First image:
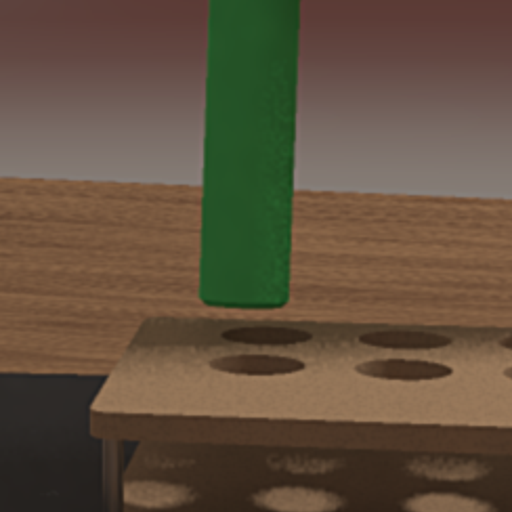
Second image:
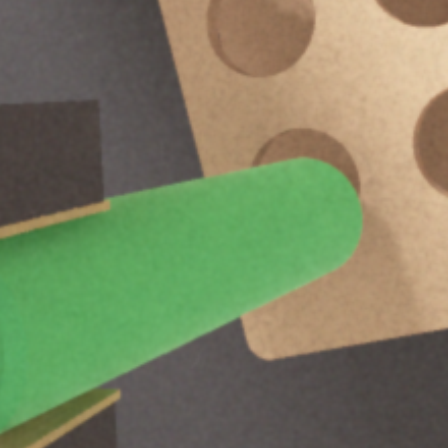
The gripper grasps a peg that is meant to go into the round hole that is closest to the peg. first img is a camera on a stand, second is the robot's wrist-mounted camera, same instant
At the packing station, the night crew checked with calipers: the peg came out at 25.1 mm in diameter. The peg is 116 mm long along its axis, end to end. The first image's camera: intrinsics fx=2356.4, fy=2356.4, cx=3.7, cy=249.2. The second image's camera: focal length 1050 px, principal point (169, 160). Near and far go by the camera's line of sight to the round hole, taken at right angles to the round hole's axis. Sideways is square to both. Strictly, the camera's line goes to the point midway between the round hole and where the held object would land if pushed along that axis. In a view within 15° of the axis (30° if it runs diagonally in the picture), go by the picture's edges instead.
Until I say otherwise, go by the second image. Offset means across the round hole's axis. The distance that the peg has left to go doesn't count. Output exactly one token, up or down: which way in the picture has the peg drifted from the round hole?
down
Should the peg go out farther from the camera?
Yes
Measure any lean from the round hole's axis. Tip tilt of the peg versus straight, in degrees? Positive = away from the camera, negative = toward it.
-6°
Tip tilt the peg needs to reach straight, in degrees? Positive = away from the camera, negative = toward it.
+6°
